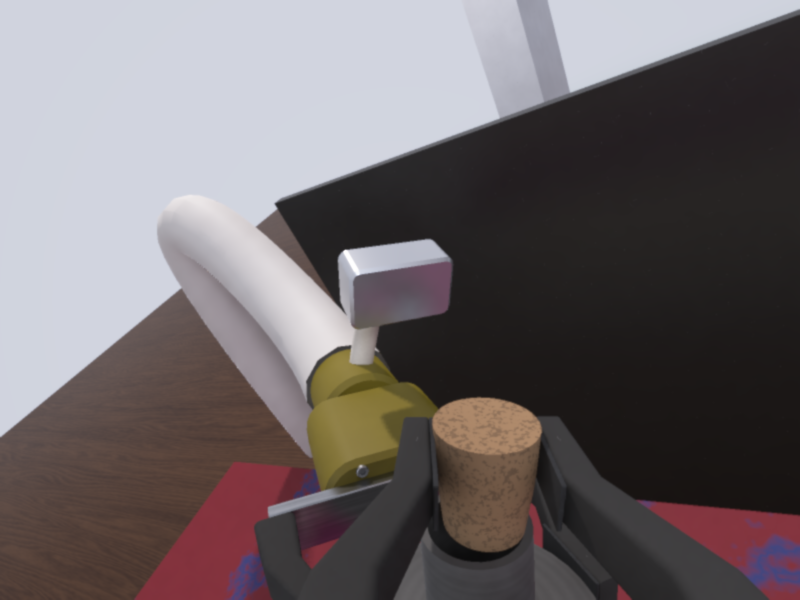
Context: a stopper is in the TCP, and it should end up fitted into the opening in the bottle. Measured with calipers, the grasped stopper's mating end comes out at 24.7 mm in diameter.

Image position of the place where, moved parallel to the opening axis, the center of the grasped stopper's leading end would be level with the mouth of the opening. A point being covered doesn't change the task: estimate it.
(483, 522)
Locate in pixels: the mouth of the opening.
(475, 523)
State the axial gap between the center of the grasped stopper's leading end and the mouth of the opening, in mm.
0.8
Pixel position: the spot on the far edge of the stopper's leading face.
(481, 492)
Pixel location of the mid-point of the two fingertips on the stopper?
(480, 436)
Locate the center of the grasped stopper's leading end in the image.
(483, 519)
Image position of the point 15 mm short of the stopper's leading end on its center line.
(484, 469)
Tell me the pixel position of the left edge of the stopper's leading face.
(443, 516)
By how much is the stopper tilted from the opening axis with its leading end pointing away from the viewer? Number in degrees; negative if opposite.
0
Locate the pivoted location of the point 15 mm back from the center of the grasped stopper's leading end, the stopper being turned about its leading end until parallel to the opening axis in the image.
(480, 469)
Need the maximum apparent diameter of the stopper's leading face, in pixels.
83
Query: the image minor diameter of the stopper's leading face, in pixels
58
